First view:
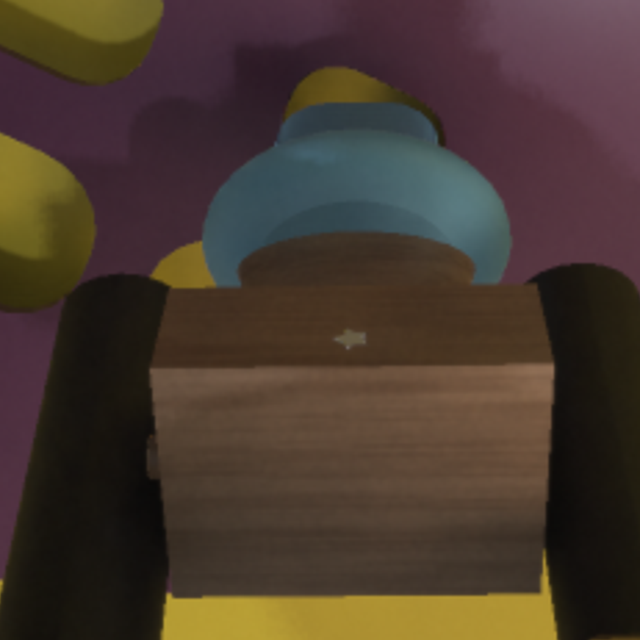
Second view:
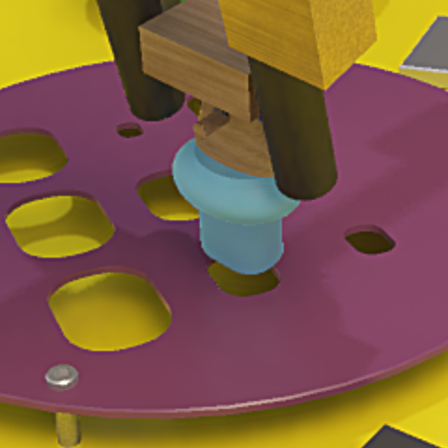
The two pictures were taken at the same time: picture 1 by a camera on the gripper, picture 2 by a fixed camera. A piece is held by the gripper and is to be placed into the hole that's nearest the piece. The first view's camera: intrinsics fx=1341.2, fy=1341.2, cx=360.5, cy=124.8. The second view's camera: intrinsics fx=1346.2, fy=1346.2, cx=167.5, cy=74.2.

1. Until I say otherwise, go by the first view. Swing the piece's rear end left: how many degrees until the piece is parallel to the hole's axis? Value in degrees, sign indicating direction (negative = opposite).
7
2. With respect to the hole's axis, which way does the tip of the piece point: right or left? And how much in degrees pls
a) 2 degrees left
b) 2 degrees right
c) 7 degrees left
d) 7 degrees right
c
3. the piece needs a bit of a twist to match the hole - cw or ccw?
cw
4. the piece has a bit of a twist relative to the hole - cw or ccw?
ccw
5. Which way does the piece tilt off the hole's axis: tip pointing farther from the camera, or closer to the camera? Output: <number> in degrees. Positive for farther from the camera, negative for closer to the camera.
-4
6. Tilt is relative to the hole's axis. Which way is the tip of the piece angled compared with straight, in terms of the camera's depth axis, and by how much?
Toward the camera, 4°
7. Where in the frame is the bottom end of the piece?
(357, 152)
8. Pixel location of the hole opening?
(362, 135)
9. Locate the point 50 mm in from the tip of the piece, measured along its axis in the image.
(355, 413)
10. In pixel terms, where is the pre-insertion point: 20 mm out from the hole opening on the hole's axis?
(343, 198)
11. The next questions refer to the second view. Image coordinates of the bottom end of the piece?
(241, 249)
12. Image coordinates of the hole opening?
(242, 271)
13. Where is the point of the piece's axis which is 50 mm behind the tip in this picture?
(232, 65)
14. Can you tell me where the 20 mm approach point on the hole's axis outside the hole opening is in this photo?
(238, 196)
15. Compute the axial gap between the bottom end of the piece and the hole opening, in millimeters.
5.9 mm
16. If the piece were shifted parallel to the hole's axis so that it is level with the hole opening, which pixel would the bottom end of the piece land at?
(243, 271)
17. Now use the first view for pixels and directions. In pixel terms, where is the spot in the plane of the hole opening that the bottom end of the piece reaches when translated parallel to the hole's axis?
(362, 135)
